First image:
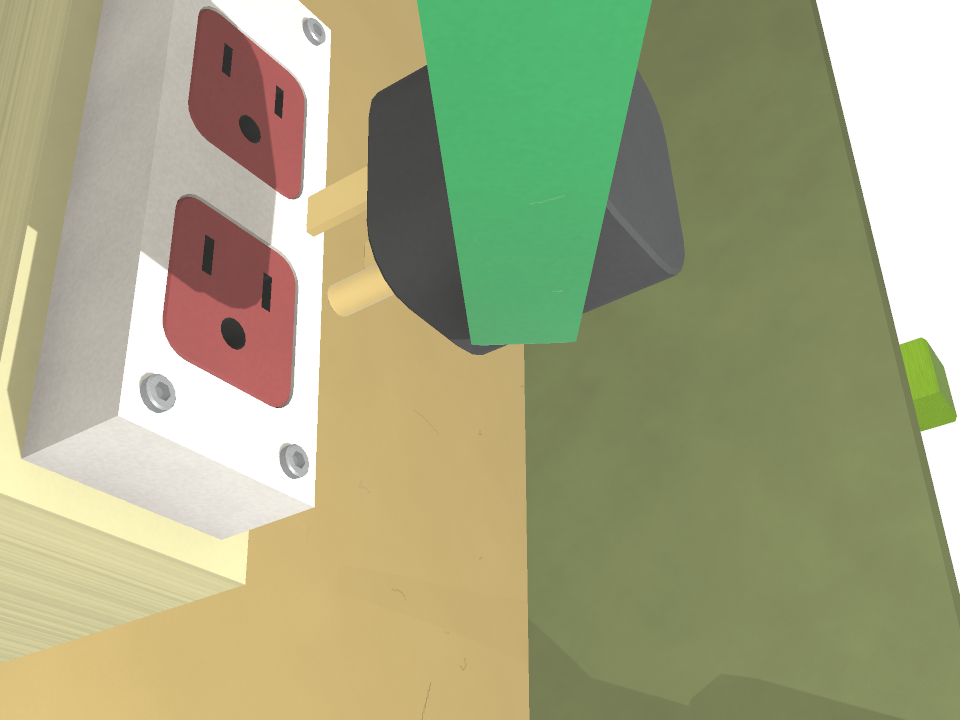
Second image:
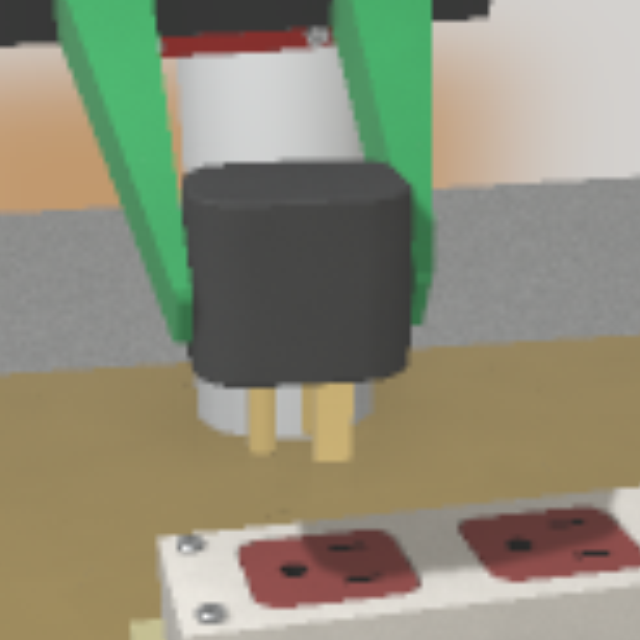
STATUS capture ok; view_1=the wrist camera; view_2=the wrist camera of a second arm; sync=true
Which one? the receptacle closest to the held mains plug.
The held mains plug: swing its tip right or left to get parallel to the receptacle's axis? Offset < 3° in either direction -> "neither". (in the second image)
neither
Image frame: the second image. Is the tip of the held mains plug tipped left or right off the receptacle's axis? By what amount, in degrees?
1° left
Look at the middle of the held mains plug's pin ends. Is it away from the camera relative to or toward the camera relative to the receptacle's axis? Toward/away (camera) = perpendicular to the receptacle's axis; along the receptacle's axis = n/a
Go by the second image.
away
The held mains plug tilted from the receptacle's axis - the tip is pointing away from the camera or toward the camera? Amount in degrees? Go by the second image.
0°
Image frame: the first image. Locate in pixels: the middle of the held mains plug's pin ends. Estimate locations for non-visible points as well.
(337, 268)
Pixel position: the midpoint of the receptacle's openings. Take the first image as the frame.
(236, 301)
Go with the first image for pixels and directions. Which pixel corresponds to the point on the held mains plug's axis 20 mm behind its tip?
(451, 213)
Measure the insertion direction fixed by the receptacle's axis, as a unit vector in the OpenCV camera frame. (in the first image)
[-0.82, 0.32, 0.47]
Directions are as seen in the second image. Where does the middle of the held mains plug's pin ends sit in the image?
(296, 448)
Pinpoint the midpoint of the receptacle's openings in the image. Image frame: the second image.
(326, 566)
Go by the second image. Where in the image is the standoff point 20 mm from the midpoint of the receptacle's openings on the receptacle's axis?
(324, 460)
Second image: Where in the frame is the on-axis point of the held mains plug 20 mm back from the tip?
(296, 337)
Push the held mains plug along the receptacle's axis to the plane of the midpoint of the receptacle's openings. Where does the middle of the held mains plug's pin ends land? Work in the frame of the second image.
(300, 565)
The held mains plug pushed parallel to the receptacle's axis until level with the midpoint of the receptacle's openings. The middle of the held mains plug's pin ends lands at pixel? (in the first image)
(226, 321)
